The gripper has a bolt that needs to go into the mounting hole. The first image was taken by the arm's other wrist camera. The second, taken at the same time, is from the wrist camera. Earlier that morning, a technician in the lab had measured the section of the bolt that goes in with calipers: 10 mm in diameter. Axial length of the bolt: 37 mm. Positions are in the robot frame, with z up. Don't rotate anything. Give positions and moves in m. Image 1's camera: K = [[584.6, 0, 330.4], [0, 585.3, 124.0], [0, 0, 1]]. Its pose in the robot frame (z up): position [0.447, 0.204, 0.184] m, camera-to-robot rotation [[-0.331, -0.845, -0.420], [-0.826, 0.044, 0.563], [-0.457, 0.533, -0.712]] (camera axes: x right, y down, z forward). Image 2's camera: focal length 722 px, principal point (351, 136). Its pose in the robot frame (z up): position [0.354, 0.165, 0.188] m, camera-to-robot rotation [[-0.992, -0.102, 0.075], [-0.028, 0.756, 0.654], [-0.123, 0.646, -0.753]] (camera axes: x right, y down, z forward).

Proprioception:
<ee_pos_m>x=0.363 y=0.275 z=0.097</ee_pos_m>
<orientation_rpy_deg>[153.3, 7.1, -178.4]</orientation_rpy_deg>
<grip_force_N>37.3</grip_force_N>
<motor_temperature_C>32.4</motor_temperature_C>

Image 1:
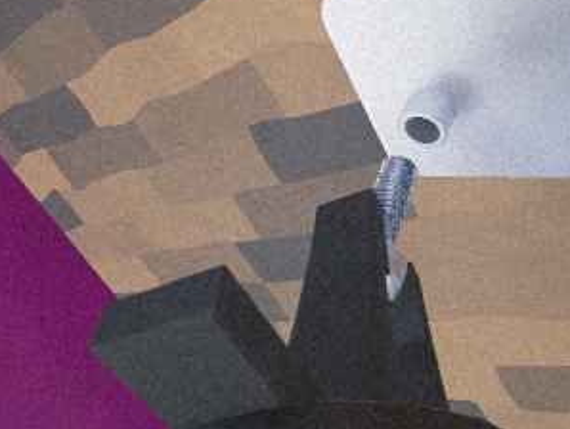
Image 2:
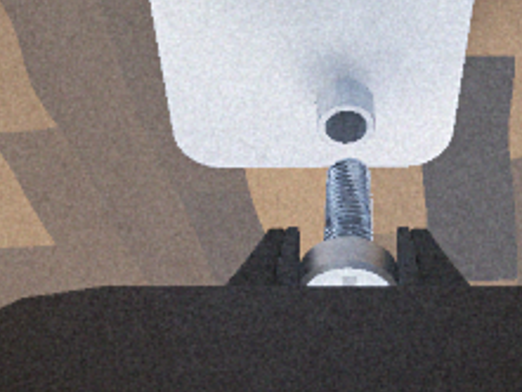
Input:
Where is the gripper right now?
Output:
x=0.363 y=0.275 z=0.097
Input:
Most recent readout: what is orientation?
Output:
[153.3, 7.1, -178.4]
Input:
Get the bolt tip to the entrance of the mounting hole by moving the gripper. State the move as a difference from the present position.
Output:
x=0.002 y=-0.001 z=-0.014
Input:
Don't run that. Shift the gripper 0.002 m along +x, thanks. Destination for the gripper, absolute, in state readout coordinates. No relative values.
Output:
x=0.365 y=0.275 z=0.097
